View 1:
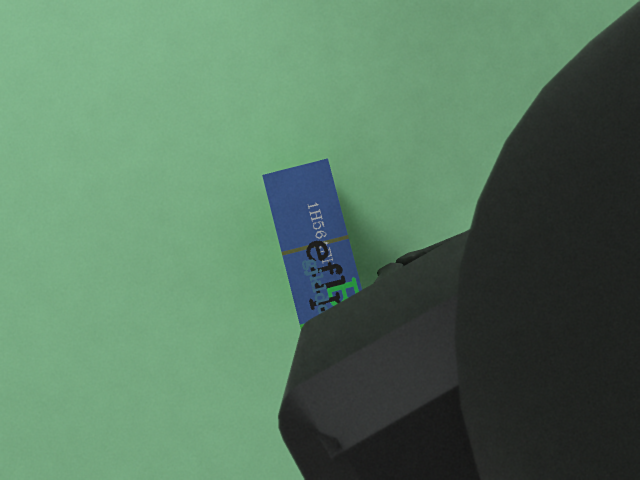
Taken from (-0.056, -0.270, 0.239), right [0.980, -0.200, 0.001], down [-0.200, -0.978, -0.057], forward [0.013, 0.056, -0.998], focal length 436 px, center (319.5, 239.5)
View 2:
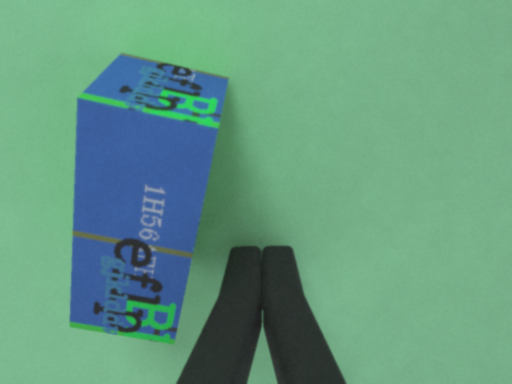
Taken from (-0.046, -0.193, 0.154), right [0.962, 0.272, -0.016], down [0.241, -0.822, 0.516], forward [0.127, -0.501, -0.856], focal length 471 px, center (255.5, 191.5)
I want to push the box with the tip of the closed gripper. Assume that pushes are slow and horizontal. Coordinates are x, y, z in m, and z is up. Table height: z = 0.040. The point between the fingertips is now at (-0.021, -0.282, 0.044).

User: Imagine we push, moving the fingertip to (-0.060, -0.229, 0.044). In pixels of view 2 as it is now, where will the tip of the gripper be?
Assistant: (166, 59)

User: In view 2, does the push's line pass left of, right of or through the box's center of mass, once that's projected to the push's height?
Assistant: Right of it

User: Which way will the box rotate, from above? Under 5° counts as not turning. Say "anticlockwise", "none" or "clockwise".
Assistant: anticlockwise

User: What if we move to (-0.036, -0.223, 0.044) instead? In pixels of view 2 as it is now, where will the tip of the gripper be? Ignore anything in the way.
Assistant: (273, 64)

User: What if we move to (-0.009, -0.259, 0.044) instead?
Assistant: (327, 215)
